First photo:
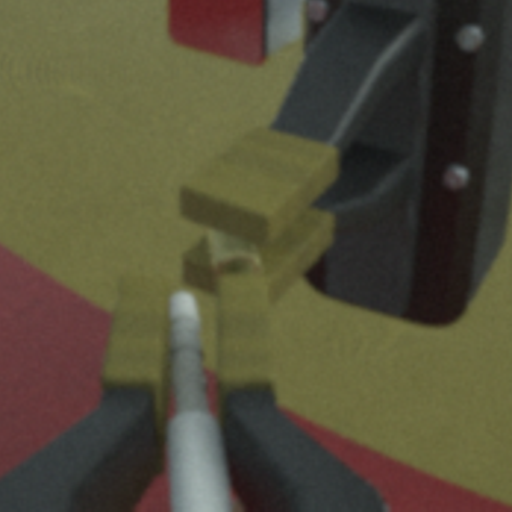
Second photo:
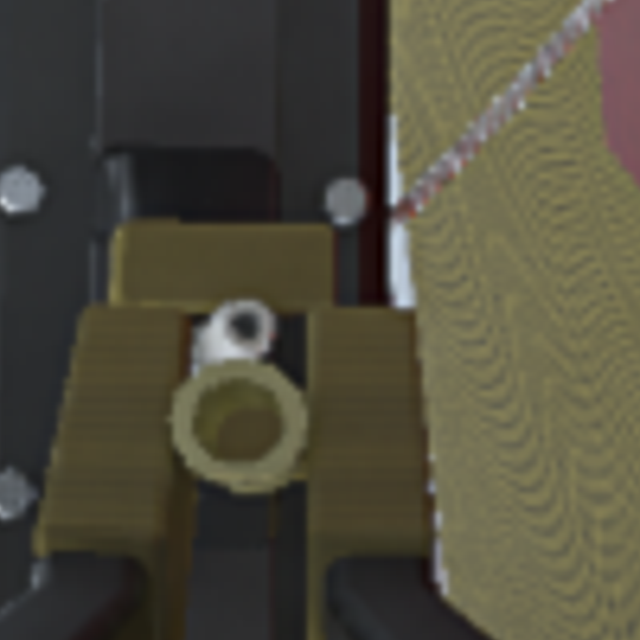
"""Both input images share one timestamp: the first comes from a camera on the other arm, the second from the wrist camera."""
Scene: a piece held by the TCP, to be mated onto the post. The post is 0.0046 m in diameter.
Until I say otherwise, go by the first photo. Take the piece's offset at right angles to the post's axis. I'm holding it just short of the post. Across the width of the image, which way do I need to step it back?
To the left.
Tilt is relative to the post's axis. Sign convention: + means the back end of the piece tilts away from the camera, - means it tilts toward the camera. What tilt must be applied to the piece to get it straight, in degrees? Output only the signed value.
+7
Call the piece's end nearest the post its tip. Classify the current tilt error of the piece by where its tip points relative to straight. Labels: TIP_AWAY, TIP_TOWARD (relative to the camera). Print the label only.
TIP_AWAY
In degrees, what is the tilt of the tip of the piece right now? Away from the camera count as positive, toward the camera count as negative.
+7°
